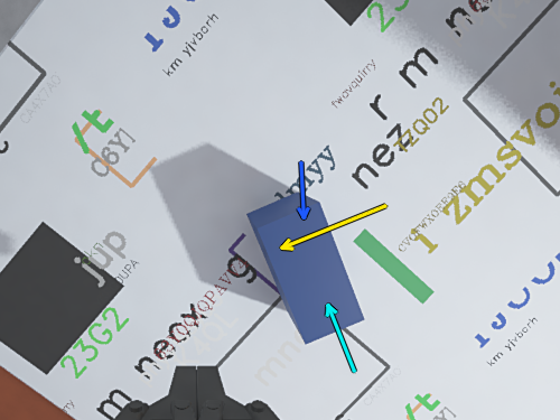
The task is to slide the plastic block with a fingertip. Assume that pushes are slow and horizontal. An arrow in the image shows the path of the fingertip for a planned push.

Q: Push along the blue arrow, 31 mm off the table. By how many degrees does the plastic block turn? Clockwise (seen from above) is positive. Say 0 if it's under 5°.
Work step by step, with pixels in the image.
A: The push goes from (301, 162) to (303, 217).
In the image, it goes mostly down.
The center of mass is at (301, 263). Projected to the push's height, it's at (307, 269).
The push's line passes through the center of mass.
Pushing down, through the center of mass, slides it with almost no turn.
Answer: 0
